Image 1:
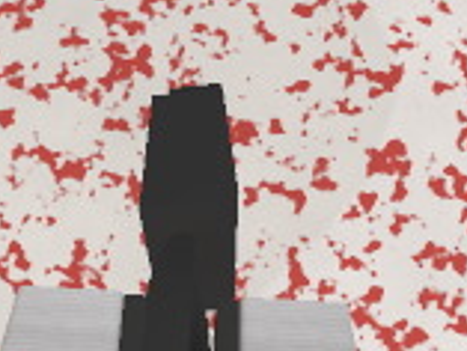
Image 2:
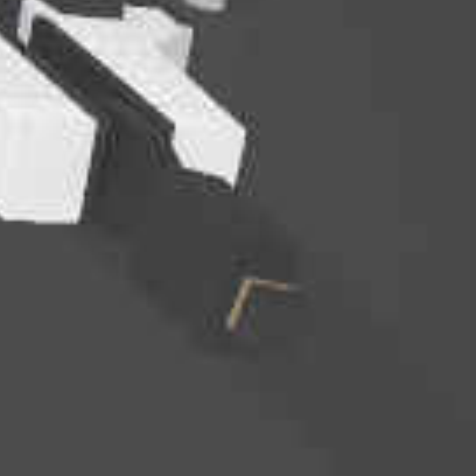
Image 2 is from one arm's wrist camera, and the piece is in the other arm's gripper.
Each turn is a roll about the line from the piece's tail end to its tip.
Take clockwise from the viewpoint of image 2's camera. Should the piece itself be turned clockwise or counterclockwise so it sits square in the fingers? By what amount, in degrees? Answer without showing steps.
10.8° counterclockwise
